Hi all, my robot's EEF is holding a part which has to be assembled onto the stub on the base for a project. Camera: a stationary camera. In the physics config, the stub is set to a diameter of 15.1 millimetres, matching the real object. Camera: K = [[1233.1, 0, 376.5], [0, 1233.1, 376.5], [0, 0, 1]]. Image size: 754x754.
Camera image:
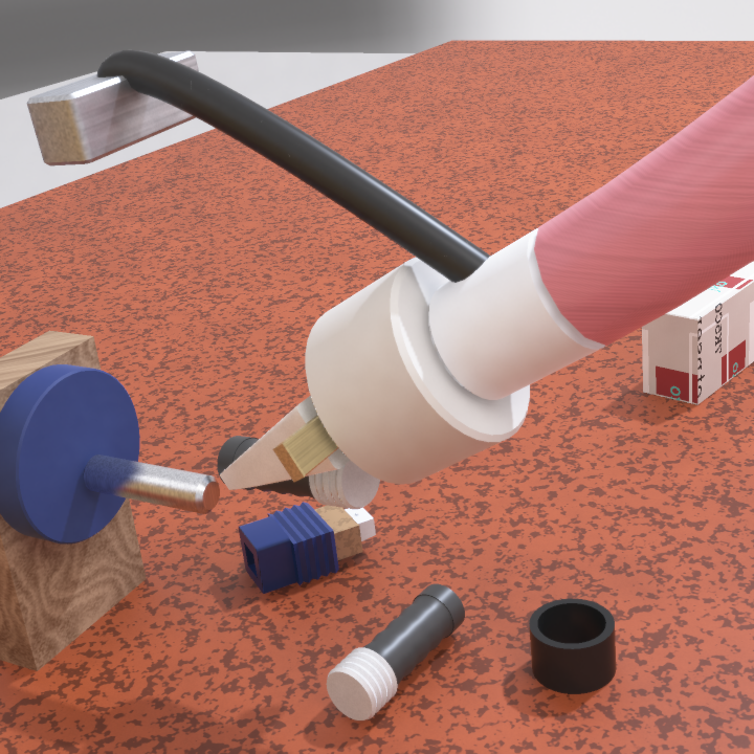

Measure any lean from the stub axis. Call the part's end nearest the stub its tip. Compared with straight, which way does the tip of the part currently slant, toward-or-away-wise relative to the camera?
Away from the camera
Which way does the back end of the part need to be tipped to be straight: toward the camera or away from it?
The back end needs to be tipped away from the camera.
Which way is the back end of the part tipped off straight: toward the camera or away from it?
The back end is tipped toward the camera.
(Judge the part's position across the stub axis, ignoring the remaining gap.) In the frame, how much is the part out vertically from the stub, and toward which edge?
15 mm, toward the top edge
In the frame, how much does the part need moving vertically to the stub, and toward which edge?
15 mm, toward the bottom edge
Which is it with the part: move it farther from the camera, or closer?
Move it closer to the camera, 8 mm.
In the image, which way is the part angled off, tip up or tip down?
Tip down
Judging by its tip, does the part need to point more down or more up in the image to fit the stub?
up
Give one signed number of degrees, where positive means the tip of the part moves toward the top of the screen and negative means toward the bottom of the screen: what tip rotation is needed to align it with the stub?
2
